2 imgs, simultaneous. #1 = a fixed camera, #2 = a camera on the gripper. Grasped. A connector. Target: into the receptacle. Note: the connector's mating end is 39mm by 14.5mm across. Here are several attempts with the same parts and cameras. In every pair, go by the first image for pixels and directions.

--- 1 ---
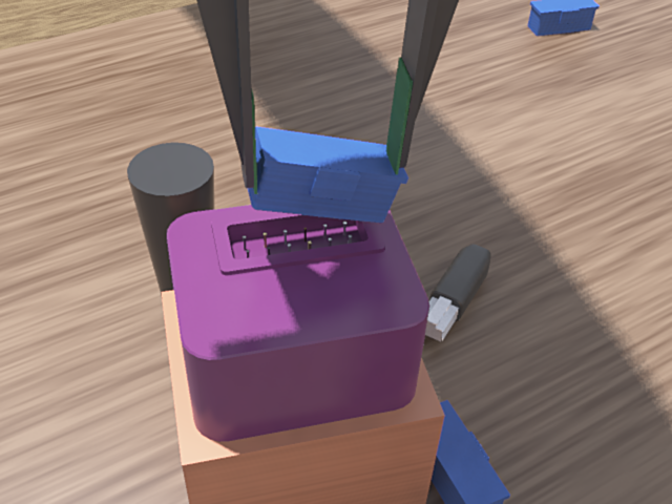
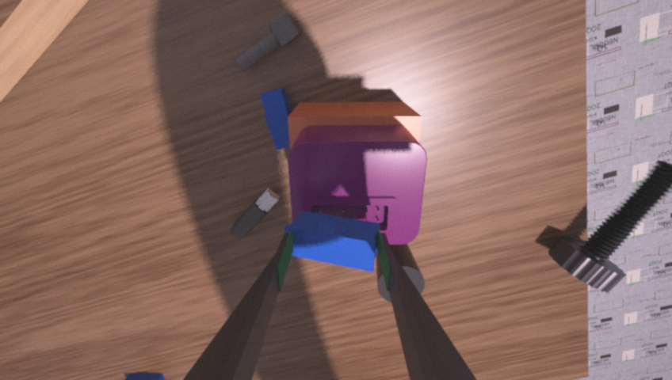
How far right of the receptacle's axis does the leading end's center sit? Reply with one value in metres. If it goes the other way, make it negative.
0.0050

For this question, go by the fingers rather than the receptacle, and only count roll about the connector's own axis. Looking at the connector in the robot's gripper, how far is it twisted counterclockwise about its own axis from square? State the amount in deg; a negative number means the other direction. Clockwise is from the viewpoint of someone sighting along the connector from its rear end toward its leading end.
-1

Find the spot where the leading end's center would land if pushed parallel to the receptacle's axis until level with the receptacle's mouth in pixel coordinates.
(314, 230)

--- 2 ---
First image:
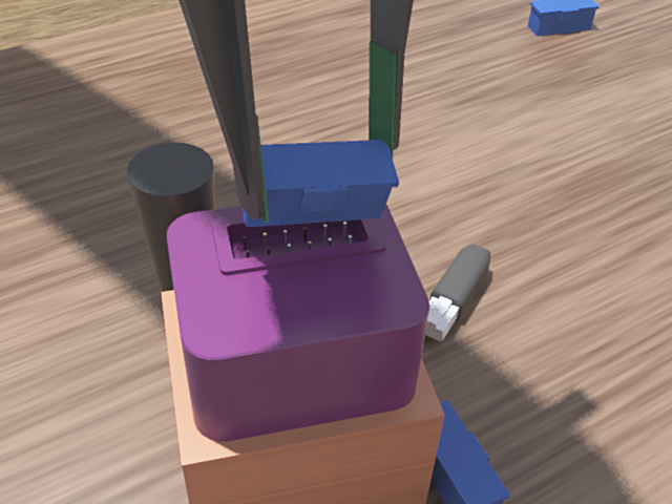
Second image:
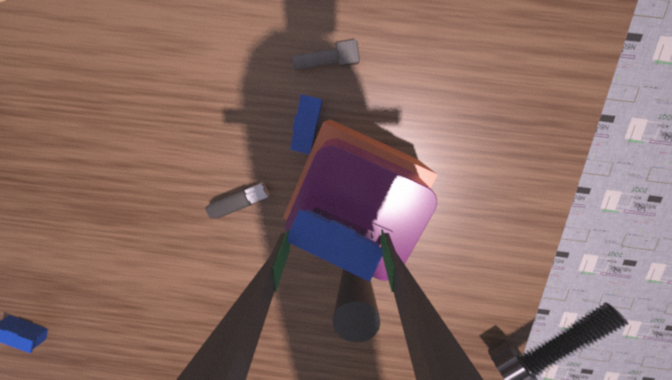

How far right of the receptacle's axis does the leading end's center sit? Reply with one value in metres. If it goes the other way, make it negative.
0.0038

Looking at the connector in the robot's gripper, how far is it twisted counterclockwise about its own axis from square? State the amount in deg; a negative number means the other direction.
-26

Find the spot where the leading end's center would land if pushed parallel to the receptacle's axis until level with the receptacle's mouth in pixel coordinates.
(310, 231)

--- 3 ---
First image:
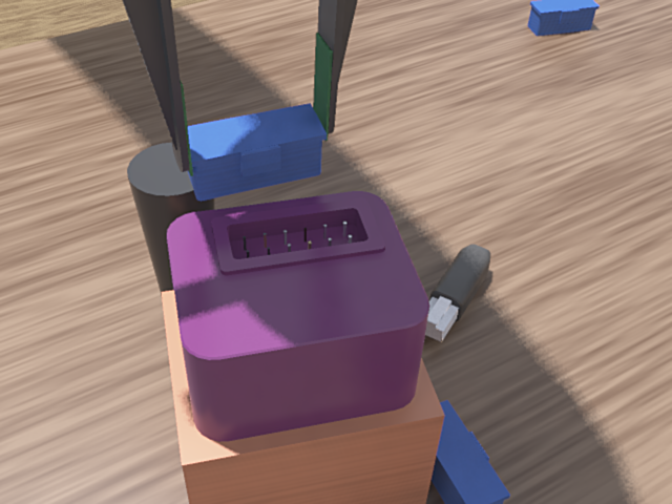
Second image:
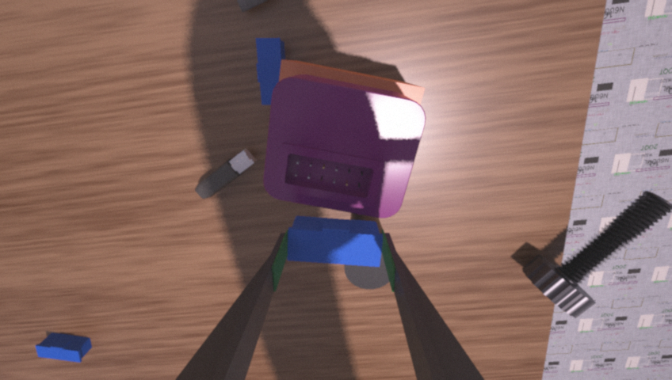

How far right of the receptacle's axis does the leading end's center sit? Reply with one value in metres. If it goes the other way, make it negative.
-0.0122

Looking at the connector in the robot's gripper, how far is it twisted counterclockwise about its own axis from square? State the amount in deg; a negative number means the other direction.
-5

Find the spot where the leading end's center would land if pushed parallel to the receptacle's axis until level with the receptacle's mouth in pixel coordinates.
(254, 179)

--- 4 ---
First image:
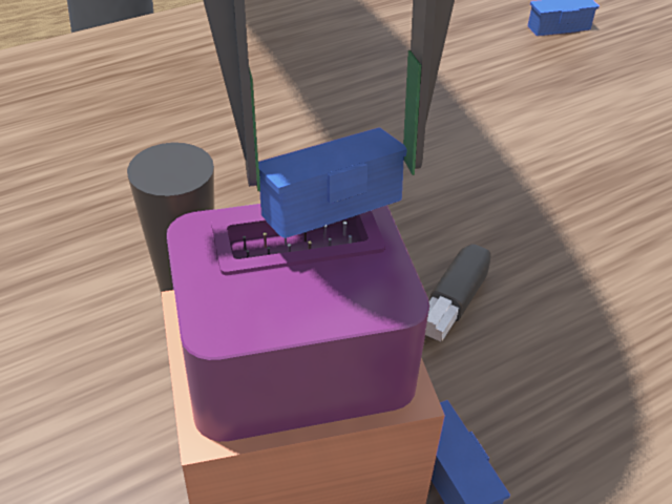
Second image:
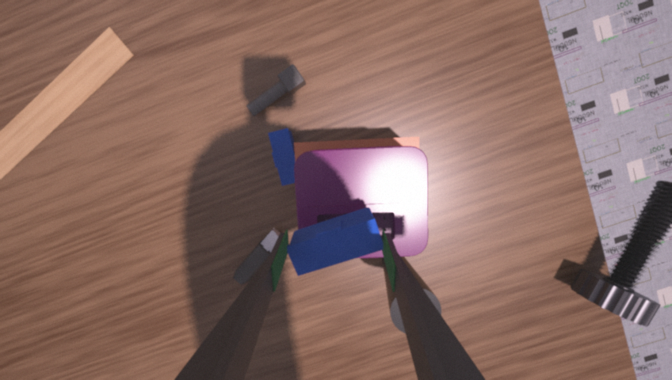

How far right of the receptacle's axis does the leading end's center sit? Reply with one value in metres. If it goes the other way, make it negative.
0.0099

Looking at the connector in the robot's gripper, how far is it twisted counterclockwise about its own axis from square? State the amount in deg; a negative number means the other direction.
19

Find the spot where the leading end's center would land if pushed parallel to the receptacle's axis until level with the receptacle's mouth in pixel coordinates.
(331, 228)

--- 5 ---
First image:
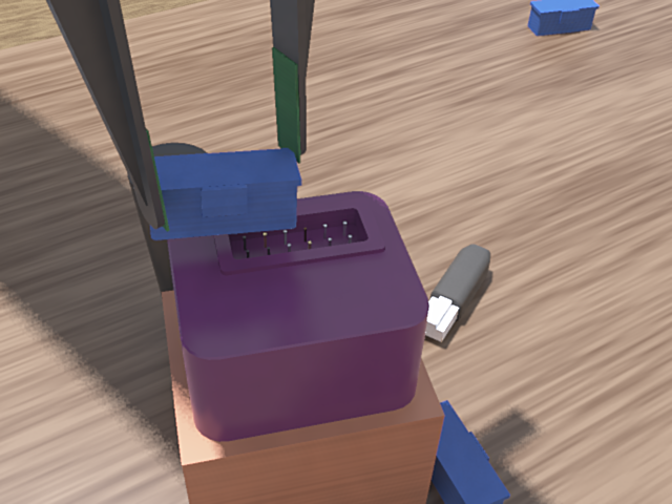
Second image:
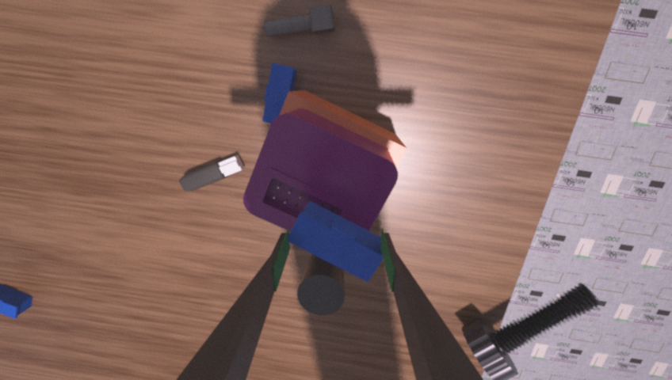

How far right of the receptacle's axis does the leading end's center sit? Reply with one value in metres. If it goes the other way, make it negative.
-0.0207

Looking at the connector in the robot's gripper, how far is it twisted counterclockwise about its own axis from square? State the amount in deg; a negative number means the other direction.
-27

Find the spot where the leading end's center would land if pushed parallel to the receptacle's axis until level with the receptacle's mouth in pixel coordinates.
(225, 243)
